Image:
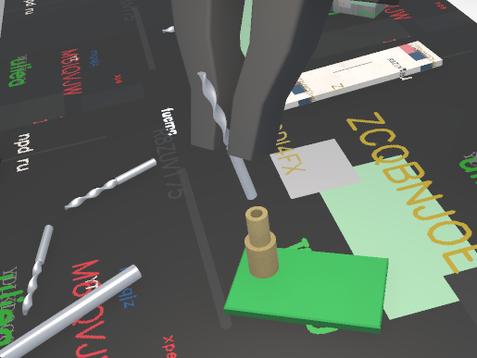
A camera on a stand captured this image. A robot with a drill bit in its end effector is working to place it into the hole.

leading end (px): (252, 197)
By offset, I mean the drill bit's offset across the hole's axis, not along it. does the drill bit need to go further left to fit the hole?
no
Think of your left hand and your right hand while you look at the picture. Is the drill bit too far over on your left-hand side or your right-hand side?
It's too far over on the left-hand side.
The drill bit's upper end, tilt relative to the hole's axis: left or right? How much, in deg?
12° left
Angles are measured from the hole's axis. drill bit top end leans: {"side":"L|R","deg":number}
{"side":"L","deg":12}
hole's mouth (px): (256, 213)
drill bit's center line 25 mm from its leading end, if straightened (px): (244, 142)
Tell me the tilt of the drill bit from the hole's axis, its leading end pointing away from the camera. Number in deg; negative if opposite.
-3
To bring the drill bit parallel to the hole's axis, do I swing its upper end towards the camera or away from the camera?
towards
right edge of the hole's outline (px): (262, 212)
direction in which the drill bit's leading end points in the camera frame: [0.32, 0.71, 0.63]
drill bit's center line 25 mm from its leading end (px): (230, 143)
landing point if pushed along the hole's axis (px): (254, 212)
